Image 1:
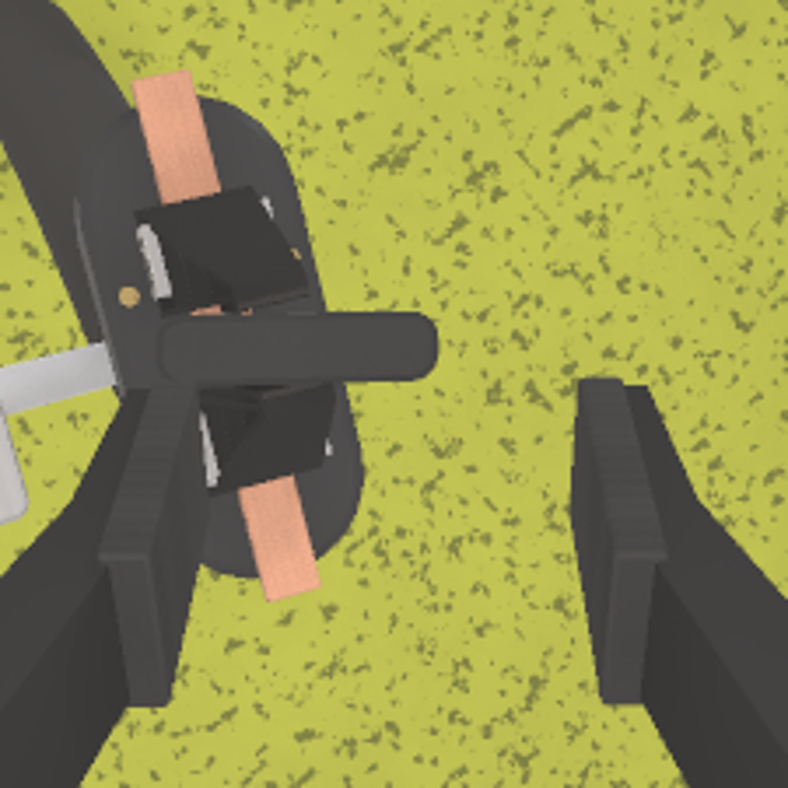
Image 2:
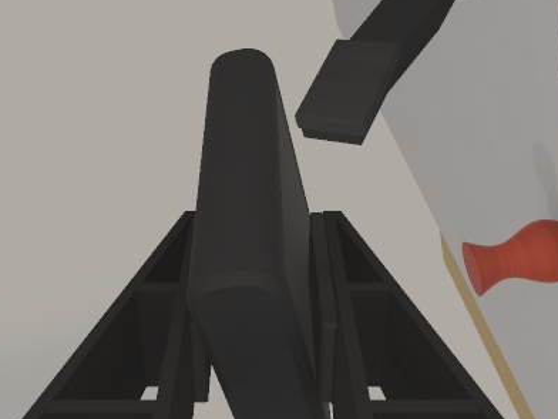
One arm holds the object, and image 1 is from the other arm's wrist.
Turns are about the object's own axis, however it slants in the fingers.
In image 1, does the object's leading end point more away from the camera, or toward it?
toward
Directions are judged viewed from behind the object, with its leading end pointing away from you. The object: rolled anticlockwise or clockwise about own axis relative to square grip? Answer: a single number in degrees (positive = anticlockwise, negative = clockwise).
12
